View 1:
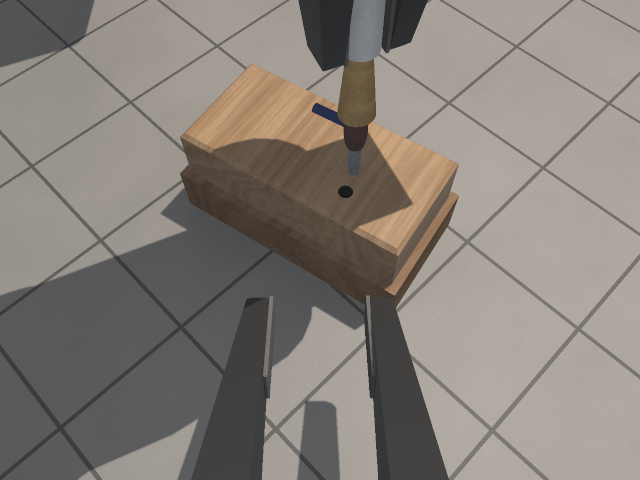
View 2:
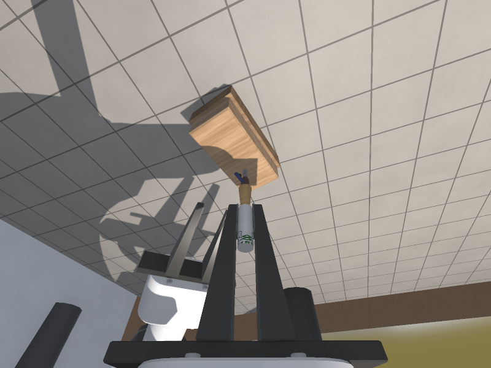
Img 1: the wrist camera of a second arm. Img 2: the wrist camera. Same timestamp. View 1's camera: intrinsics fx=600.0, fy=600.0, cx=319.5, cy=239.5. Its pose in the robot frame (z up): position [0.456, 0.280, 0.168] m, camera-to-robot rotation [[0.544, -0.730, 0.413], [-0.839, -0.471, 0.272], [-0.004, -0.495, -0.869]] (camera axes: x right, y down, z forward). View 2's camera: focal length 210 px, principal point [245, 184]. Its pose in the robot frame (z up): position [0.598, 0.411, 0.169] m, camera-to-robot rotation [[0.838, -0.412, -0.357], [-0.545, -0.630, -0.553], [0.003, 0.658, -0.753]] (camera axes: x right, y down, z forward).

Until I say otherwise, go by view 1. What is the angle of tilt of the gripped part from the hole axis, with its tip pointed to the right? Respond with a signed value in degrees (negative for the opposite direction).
1
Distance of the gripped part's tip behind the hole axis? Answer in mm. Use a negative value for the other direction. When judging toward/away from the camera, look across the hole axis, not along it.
7
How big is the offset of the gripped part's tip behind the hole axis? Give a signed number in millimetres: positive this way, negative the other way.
7
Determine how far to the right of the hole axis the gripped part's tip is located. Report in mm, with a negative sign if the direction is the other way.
2
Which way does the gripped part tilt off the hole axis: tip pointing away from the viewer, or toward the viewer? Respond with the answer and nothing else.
toward
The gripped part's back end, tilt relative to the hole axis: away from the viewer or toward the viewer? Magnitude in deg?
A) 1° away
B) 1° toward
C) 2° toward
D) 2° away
D
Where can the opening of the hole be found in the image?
[345, 191]
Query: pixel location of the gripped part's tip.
[353, 170]
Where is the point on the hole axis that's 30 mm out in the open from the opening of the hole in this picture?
[350, 116]
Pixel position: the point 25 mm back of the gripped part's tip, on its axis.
[357, 105]
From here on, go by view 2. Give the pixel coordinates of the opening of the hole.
[239, 175]
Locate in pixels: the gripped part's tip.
[245, 170]
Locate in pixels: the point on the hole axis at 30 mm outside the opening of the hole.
[238, 202]
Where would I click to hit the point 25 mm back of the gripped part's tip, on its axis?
[245, 191]
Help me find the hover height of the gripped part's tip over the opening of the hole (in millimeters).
0
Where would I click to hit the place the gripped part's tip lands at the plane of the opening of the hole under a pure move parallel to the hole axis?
[245, 170]
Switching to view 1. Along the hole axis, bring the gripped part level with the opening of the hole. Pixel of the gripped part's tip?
[353, 170]
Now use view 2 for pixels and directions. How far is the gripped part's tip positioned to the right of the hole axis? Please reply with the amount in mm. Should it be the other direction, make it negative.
5
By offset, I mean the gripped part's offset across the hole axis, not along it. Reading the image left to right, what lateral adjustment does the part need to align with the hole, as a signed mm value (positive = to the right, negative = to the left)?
-5 mm
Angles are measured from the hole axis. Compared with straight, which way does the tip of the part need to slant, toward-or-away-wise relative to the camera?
Toward the camera
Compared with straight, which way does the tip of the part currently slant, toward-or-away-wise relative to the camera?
Away from the camera
